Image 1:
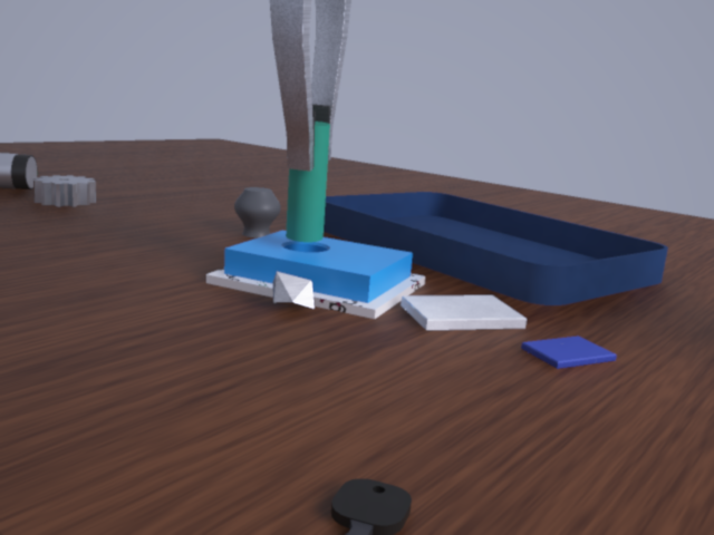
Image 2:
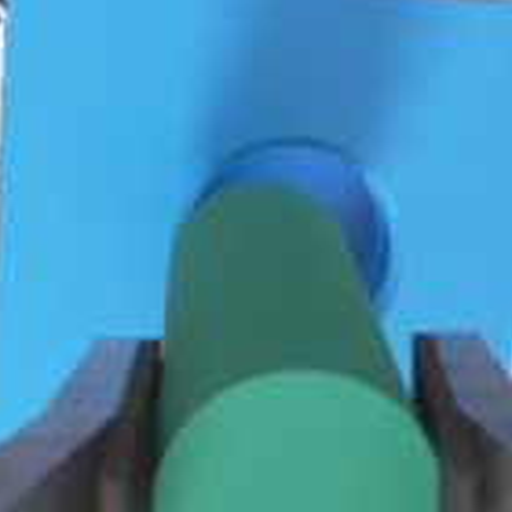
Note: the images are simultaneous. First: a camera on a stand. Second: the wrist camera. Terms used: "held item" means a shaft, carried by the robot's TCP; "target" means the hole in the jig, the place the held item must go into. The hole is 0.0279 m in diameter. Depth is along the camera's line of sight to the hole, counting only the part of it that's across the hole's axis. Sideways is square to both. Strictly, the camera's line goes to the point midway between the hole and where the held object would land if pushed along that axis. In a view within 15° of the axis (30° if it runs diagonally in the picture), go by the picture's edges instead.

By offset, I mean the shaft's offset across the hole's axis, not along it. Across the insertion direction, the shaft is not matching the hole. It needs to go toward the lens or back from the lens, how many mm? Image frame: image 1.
Back from the lens, 4.4 mm.

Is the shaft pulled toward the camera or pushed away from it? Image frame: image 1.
pulled

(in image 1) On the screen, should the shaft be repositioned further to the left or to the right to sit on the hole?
It should be repositioned further to the right.

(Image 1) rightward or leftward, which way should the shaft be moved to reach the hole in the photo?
rightward

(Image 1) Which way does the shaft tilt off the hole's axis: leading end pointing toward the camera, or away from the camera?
away

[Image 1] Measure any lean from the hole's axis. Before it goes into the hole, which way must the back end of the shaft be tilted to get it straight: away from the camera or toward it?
The back end must be tilted 3° away from the camera.
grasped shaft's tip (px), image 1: [304, 237]
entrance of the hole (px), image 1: [305, 246]
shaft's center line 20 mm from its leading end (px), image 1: [306, 205]
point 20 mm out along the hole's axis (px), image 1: [307, 215]
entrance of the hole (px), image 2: [289, 253]
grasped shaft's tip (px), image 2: [259, 271]
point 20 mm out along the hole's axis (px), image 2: [309, 294]
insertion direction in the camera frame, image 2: [-0.11, -0.22, 0.97]
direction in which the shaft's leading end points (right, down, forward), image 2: [-0.06, -0.24, 0.97]
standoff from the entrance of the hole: 7.0 mm
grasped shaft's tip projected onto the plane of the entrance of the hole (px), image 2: [254, 257]
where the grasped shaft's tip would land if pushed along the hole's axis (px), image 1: [303, 247]
